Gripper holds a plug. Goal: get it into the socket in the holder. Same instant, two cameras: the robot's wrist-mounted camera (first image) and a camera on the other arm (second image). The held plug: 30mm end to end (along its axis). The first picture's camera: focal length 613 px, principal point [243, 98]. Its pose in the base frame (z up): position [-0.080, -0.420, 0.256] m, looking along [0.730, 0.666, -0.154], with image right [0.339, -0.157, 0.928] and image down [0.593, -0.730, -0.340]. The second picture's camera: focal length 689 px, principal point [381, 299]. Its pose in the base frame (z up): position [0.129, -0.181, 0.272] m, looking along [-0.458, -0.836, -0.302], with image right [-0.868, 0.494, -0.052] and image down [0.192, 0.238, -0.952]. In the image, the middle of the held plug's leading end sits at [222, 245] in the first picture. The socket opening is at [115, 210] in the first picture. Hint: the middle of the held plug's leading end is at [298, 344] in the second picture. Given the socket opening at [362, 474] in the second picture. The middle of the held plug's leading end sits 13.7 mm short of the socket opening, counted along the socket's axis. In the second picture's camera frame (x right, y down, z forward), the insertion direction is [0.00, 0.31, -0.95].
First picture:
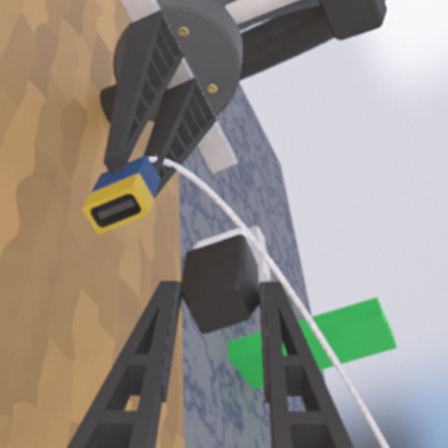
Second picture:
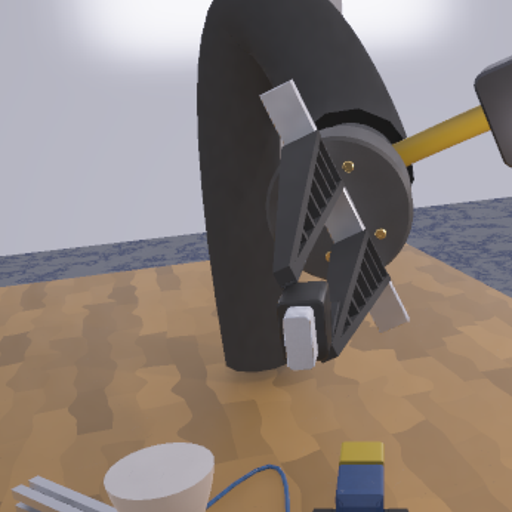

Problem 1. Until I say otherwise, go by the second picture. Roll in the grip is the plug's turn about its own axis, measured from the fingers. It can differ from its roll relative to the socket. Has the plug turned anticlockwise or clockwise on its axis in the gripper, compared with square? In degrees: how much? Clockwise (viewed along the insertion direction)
anticlockwise, 21 degrees
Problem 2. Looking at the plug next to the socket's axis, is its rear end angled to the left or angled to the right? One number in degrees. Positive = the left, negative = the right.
0
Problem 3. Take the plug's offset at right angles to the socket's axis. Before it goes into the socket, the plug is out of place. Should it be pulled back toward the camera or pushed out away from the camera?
Pushed out
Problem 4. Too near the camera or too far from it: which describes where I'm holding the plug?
Too near the camera.
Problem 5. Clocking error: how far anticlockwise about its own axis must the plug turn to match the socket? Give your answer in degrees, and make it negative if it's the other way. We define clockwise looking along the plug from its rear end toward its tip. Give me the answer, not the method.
4
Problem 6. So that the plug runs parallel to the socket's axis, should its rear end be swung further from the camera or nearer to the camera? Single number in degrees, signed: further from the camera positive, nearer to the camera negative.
2
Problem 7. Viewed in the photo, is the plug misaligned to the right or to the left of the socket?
Left
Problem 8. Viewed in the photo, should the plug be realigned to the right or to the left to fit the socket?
Right
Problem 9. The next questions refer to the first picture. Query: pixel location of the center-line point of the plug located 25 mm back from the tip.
[219, 300]
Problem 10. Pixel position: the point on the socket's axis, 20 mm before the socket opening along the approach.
[99, 248]
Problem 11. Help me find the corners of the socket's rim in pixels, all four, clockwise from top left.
[87, 209], [131, 191], [143, 211], [99, 229]
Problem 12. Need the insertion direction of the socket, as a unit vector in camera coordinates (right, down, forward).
[0.03, -0.34, 0.94]
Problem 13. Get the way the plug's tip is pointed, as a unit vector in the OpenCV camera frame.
[0.00, -0.31, 0.95]
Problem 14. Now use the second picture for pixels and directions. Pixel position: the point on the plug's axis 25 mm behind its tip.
[309, 308]
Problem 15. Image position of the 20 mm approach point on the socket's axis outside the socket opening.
[364, 434]
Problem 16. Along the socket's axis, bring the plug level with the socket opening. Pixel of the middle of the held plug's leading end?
[292, 365]
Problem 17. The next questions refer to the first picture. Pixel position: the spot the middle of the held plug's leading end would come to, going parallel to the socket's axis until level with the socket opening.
[225, 219]
